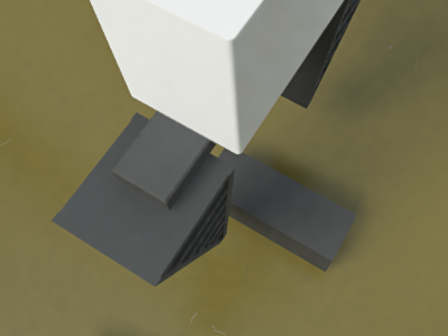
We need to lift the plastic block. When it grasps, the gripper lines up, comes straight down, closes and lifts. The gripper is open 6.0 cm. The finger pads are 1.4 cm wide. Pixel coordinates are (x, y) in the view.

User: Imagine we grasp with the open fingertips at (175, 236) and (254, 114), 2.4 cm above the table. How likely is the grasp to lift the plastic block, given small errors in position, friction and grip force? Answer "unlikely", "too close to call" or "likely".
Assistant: unlikely
